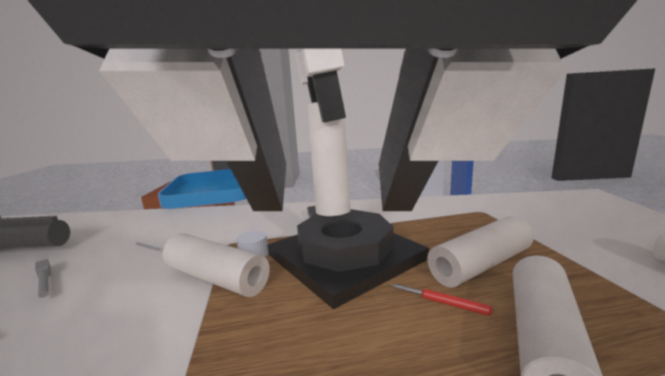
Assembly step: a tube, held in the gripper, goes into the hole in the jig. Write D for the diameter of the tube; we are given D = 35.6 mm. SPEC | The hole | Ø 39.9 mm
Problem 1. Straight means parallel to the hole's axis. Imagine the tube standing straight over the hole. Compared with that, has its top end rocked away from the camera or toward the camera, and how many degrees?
Away from the camera, 5.0 degrees.
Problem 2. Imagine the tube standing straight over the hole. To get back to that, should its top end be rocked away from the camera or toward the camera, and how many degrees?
Toward the camera, 5.0 degrees.
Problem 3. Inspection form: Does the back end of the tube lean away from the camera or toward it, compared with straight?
The back end leans 5.0° away from the camera.
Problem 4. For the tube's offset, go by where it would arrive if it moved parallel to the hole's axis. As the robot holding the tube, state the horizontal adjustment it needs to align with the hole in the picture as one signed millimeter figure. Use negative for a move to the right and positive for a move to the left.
-7.2 mm
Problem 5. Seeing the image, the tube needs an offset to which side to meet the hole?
The right
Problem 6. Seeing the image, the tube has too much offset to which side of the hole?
The left
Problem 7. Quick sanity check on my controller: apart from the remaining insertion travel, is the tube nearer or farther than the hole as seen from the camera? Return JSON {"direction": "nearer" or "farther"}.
{"direction": "farther"}
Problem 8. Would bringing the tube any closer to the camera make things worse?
No
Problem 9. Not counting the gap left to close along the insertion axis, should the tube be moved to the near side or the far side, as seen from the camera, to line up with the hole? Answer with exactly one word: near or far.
near
